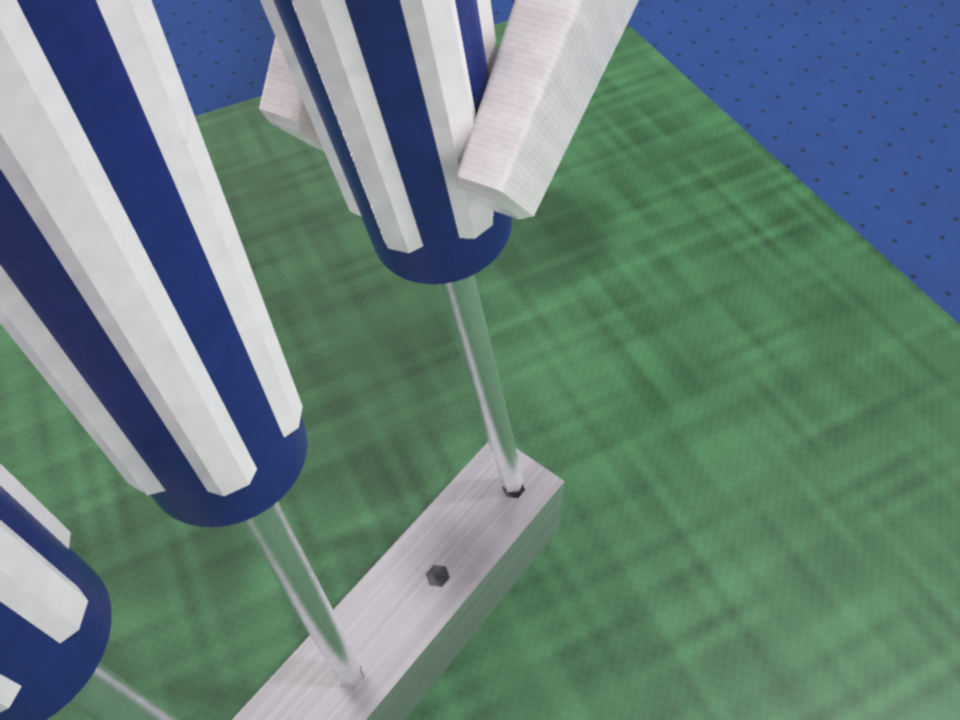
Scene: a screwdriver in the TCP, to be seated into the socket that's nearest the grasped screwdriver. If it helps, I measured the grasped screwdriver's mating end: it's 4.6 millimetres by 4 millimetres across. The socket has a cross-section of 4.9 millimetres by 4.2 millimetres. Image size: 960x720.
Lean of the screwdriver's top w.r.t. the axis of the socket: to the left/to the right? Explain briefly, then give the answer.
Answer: Tip at [512, 482]
50 mm back along its center line: [481, 370]
If it were straight, that would be at [514, 332]
The difference has a component of 31.5 px to the left
At about 6.47 px/mm, that's 31.5 / 6.47 = 4.9 mm
Its top leans asin(4.9 / 50) = 6° that way, so its tip points to the right
So: left
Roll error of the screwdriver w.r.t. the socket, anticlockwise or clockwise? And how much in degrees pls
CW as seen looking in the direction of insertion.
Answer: 11° anticlockwise
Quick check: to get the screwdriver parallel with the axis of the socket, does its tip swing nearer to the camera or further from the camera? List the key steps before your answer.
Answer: If it were straight, the screwdriver would be seen about 28° from end-on
It's seen about 20° from end-on
Its top leans 28 - 20 = 8° nearer to the camera, so its tip points further from the camera
So: nearer
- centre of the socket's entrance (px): [513, 488]
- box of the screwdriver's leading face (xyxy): [502, 473, 523, 492]
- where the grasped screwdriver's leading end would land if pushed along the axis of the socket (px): [512, 486]
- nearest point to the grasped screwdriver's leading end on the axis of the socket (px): [513, 485]
